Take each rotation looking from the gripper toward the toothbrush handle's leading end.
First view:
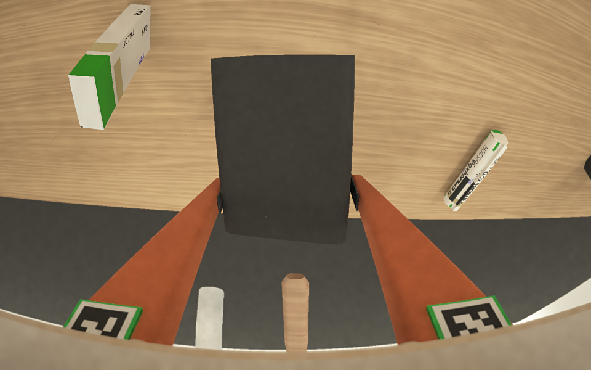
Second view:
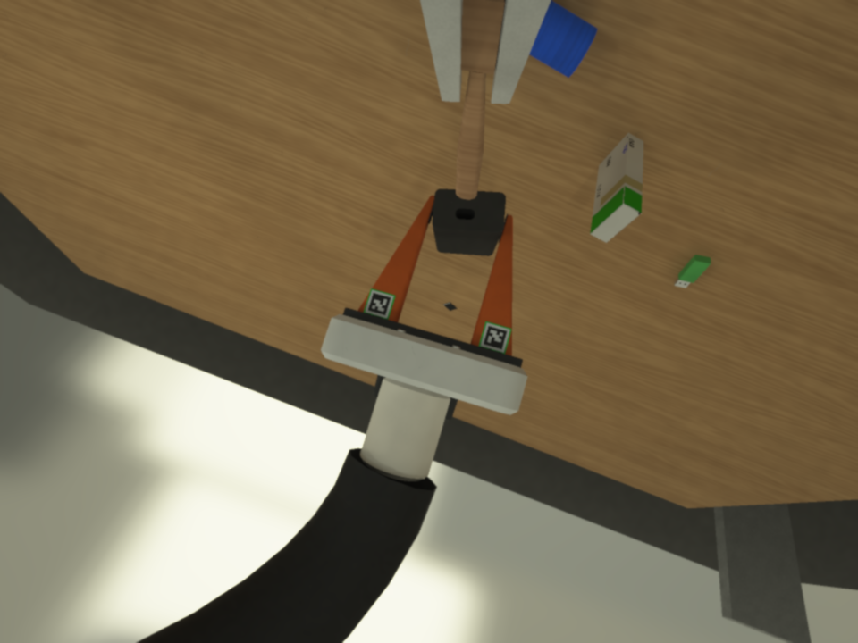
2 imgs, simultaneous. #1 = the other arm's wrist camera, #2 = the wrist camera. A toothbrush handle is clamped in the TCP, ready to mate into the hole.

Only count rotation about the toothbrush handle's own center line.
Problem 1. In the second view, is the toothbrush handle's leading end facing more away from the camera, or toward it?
Away
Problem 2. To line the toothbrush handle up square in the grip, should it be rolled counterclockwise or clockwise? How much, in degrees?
6 degrees counterclockwise
